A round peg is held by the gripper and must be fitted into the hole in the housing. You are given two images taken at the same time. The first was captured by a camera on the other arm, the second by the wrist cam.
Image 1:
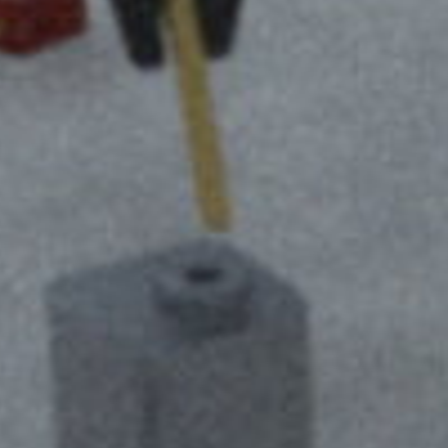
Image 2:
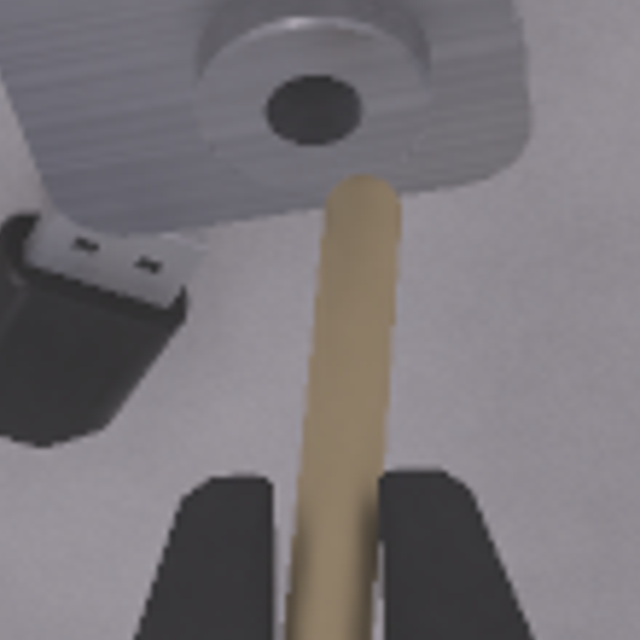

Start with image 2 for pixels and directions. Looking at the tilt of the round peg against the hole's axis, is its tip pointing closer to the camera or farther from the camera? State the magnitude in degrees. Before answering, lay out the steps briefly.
Tip at x=364, y=188
30 mm back along its center line: x=333, y=571
If it were straight, that would be at x=387, y=604
The difference has a component of 32.0 px closer to the camera
At about 10.98 px/mm, that's 32.0 / 10.98 = 2.9 mm
Its rear end leans asin(2.9 / 30) = 6° that way, so its tip points farther from the camera
Final answer: Farther, 6°
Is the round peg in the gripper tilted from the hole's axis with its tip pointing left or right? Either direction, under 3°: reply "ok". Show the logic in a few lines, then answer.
Tip at x=364, y=188
30 mm back along its center line: x=333, y=571
If it were straight, that would be at x=387, y=604
The difference has a component of 52.3 px left
At about 19.17 px/mm, that's 52.3 / 19.17 = 2.7 mm
Its rear end leans asin(2.7 / 30) = 5° that way, so its tip points right
Final answer: Right
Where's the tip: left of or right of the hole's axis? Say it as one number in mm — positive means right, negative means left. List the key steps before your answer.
Tip at x=364, y=188, hole at x=314, y=110
Gap along the axis ≈ 6.4 mm
Pushed straight in, it lands at x=360, y=111
Its miss has a component of 46.3 px right
Scale that way ≈ 16.5 px/mm
Offset = 46.3 / 16.5 = 2.8 mm
Final answer: 2.8
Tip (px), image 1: x=219, y=230
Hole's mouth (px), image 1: x=203, y=274
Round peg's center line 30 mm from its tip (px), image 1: x=184, y=34
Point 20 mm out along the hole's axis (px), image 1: x=196, y=146
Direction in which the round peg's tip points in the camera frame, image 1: [0.17, 0.97, 0.18]
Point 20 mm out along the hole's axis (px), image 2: x=324, y=364
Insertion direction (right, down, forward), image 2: [-0.02, -0.82, 0.58]
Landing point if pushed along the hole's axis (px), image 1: x=221, y=271
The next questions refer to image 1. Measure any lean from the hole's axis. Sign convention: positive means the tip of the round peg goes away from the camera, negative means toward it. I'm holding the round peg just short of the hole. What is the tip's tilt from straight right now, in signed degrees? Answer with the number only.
-4
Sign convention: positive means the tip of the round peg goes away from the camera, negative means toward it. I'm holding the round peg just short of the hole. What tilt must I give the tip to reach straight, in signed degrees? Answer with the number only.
4
